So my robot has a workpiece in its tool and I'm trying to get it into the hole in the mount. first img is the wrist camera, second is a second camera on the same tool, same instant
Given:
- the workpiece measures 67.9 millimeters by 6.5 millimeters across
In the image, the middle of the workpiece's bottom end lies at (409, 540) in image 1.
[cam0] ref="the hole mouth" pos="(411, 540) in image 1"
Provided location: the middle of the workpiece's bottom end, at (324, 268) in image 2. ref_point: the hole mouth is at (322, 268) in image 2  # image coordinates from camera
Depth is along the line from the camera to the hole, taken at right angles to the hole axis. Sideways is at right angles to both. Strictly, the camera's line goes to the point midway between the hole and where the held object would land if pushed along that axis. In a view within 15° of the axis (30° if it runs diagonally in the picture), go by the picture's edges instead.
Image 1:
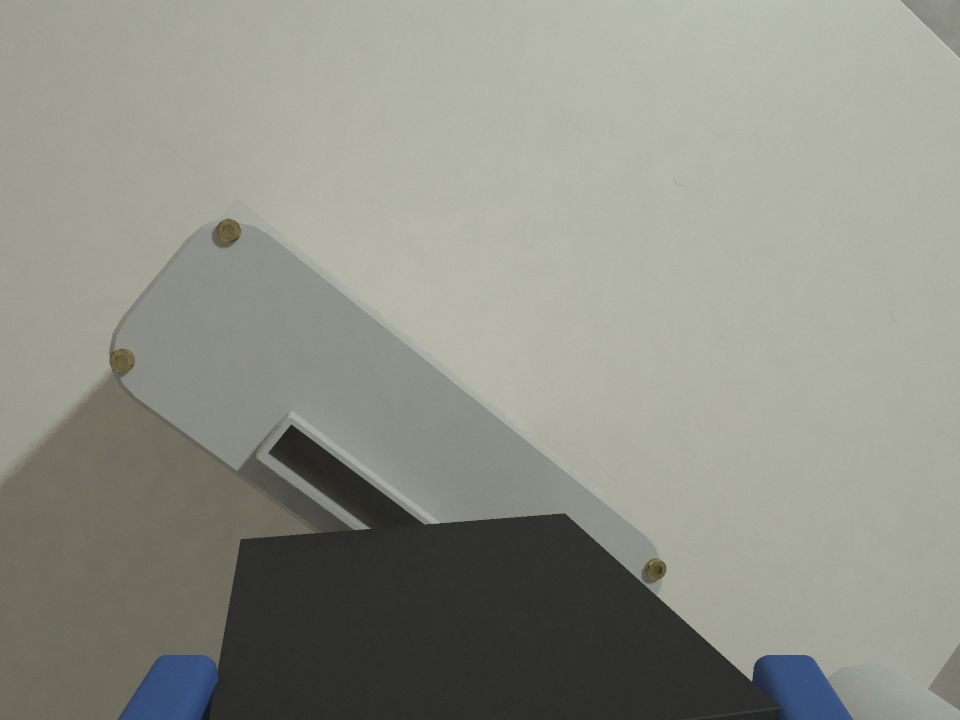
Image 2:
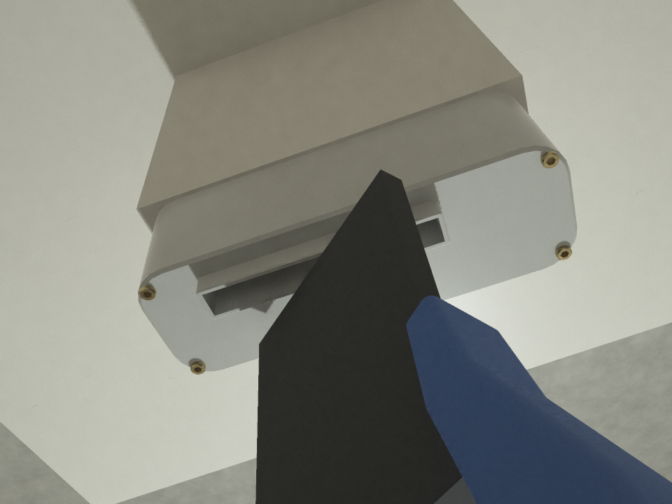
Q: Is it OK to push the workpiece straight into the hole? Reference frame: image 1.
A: No. Turn the workpiece 41° clockwise, as seen from its back end. Then push it straight in.

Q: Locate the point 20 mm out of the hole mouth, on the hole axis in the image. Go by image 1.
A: (424, 570)

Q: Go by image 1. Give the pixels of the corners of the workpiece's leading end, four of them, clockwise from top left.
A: (240, 538), (564, 512), (565, 542), (242, 570)

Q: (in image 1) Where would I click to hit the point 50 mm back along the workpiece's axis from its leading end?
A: (449, 633)

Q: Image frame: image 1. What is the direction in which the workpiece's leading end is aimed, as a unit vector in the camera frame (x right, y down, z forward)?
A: [-0.21, -0.10, 0.97]

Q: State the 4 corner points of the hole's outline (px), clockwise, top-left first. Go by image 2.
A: (201, 295), (438, 217), (445, 241), (214, 315)

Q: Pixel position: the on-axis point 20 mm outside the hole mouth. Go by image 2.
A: (328, 314)

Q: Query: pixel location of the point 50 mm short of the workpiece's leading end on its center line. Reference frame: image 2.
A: (339, 405)

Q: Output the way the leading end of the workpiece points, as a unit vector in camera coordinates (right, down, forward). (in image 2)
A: [-0.09, -0.58, 0.81]

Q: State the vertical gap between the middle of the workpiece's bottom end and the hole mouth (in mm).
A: 0.5 mm

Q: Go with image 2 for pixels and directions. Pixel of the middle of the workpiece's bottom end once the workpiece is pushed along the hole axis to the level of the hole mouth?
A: (324, 266)

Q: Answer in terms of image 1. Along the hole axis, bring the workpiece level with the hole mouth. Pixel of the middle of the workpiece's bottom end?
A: (408, 539)
